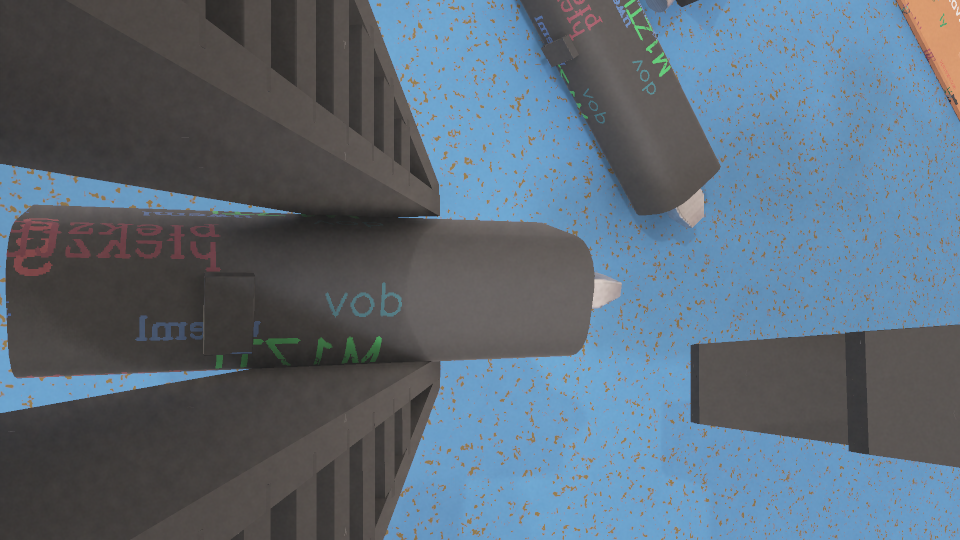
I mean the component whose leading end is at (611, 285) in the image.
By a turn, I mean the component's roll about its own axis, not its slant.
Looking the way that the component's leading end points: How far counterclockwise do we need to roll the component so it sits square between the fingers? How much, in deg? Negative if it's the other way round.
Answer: 14
